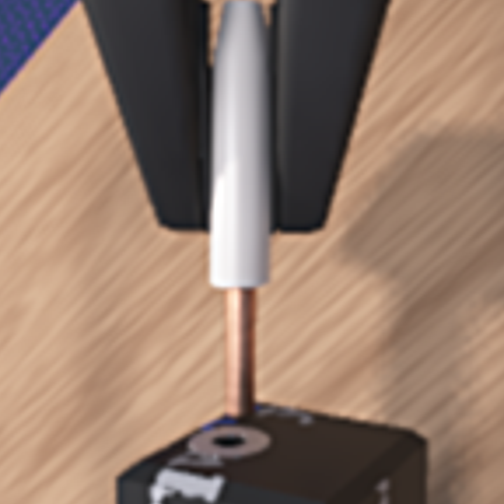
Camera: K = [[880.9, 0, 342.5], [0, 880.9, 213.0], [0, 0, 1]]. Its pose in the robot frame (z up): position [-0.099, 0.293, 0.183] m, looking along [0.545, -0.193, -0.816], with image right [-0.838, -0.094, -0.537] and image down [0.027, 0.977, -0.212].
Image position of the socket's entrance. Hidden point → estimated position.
(229, 441)
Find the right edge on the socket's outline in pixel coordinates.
(247, 441)
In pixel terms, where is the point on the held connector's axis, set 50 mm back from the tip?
(243, 35)
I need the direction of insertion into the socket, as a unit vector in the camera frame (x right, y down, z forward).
[-0.02, 0.99, 0.11]
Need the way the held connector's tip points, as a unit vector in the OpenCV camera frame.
[-0.02, 0.99, 0.11]
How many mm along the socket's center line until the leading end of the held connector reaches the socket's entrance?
0.1 mm
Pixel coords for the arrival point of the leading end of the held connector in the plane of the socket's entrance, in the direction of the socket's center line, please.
(240, 415)
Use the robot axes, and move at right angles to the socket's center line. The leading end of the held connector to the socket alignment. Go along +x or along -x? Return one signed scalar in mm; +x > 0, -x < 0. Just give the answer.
-4.9
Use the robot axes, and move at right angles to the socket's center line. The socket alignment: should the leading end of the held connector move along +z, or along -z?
+z
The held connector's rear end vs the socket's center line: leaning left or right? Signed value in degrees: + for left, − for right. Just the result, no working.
0
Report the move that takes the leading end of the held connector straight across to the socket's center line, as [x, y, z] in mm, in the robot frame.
[-4.9, 2.8, 7.6]
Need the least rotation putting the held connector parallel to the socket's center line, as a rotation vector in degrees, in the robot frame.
[0, 0, 0]
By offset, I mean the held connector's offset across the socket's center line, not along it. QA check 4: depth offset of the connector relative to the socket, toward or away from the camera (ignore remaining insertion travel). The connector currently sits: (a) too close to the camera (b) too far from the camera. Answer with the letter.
b
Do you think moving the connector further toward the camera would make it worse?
No
